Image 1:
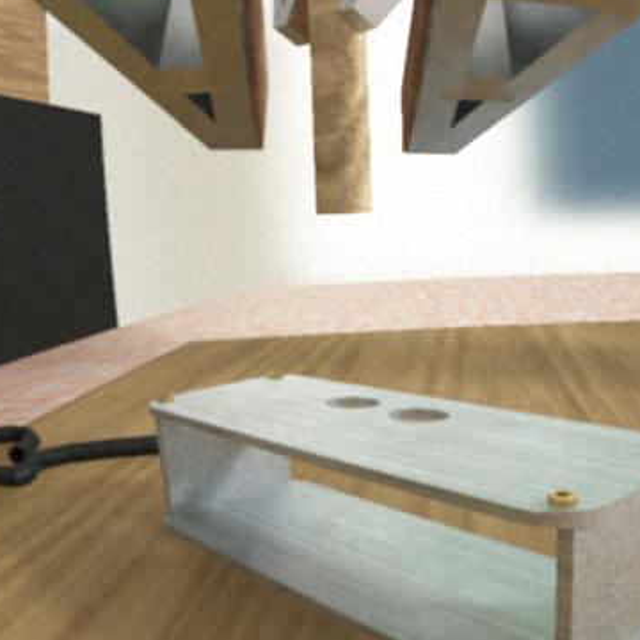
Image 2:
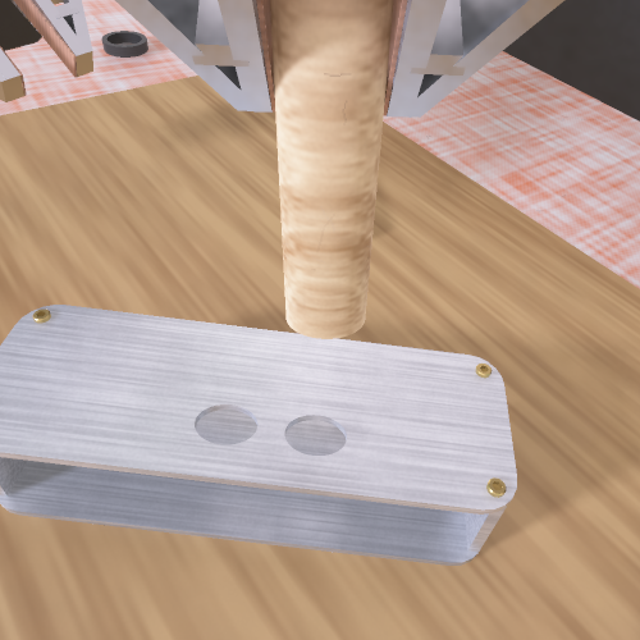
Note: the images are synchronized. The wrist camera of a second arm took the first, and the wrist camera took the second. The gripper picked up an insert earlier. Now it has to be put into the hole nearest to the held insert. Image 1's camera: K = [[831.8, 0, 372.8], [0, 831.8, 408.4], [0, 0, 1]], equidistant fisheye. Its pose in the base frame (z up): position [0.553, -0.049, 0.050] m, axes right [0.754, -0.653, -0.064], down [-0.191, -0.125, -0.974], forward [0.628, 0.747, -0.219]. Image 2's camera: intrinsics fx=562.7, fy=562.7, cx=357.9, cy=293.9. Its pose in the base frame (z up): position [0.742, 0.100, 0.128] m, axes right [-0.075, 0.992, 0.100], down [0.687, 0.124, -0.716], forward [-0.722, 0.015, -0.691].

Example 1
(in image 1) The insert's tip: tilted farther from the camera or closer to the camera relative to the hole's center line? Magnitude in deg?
2 degrees farther
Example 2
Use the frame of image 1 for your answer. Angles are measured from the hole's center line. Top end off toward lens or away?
toward
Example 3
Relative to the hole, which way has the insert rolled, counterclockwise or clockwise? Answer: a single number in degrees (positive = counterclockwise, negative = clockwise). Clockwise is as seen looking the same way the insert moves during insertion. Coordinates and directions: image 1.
6
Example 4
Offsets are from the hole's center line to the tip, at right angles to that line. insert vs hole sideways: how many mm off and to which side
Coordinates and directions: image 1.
1 mm, right
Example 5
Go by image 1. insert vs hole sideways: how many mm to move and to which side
1 mm, left
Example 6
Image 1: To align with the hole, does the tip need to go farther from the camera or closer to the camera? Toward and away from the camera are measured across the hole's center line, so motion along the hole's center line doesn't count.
Closer
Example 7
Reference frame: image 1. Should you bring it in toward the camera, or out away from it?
In toward the camera
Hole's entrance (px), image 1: (352, 402)
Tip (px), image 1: (344, 214)
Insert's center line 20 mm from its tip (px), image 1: (341, 125)
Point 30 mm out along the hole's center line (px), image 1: (343, 270)
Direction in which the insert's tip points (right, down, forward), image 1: [0.03, 0.97, 0.25]
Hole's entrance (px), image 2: (315, 434)
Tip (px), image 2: (325, 317)
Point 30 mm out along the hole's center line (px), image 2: (323, 354)
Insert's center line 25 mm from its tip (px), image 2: (328, 205)
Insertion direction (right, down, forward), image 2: [-0.10, 0.72, 0.69]
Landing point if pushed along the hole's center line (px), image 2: (315, 439)
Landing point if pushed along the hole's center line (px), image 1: (356, 401)
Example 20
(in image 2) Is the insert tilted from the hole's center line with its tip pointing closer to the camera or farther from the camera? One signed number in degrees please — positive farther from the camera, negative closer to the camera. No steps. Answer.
0
